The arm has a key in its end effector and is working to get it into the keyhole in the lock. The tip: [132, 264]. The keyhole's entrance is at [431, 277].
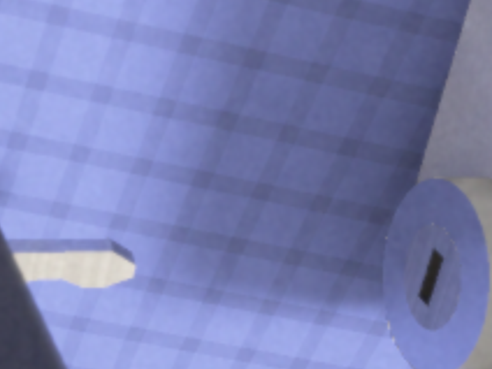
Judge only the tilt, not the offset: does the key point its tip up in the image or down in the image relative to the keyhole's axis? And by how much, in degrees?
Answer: 0°
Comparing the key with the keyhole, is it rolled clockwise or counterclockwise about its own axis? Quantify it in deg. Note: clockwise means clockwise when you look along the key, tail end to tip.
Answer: clockwise, 15°
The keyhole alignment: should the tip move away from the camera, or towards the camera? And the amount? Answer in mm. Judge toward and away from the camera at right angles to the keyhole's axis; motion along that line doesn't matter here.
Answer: towards, 0.3 mm
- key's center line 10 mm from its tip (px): [47, 265]
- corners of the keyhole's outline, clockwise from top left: [434, 246], [444, 258], [428, 307], [418, 295]
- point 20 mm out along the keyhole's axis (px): [261, 278]
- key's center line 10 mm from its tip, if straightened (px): [47, 264]
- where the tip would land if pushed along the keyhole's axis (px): [429, 263]
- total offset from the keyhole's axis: 1.7 mm
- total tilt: 0°
